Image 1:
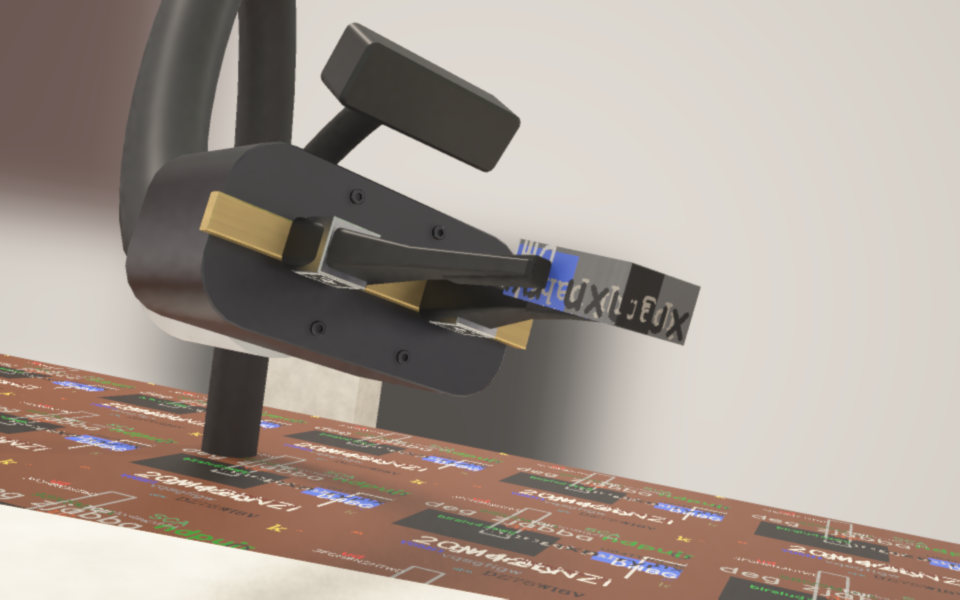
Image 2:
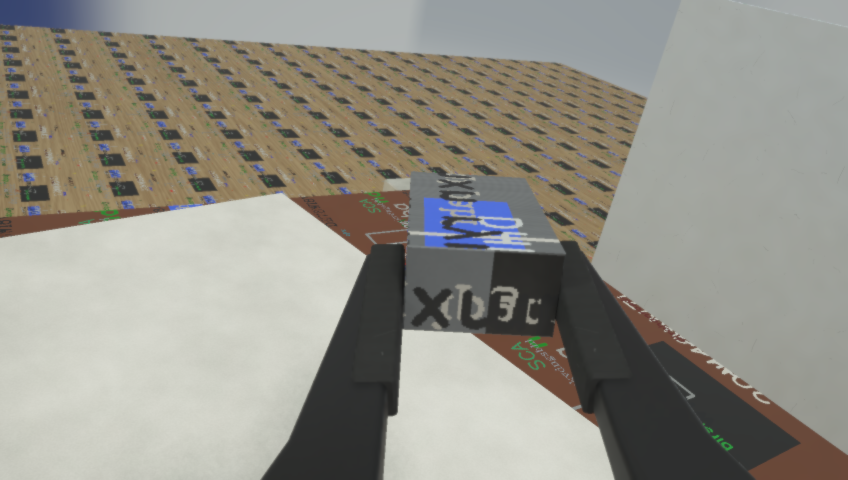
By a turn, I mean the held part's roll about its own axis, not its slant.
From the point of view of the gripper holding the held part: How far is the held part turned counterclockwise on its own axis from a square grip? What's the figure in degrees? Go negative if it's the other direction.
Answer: -5
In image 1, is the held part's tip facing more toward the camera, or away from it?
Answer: Toward
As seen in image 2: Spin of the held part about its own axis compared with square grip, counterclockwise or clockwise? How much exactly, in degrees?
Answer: 5° clockwise
